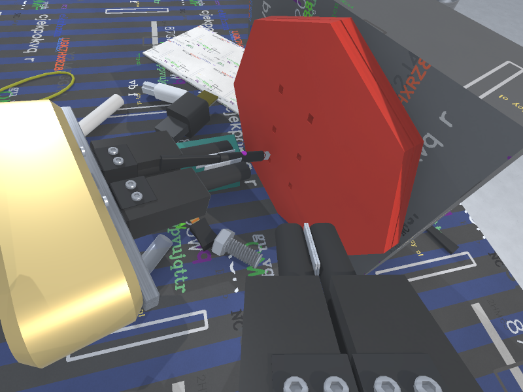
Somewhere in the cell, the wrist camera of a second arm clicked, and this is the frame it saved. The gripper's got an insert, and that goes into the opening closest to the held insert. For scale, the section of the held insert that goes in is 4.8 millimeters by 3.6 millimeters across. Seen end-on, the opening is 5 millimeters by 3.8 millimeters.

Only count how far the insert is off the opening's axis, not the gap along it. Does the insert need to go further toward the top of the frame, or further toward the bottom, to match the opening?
Further toward the bottom

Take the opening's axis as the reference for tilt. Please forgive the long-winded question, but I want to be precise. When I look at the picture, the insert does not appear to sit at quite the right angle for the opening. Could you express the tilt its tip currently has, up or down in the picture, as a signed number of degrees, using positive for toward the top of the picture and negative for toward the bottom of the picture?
-15°

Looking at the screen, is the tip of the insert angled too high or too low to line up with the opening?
Too low

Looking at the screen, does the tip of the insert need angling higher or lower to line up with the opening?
Higher

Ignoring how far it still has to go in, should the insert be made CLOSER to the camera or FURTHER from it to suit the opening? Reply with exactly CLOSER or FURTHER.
FURTHER

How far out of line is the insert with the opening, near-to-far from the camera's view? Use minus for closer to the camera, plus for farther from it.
-5 mm

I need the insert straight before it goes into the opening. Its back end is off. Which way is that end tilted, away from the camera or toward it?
Toward the camera.

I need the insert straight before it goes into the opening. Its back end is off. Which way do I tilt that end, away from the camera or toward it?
Away from the camera.

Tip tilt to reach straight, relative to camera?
13° toward the camera.
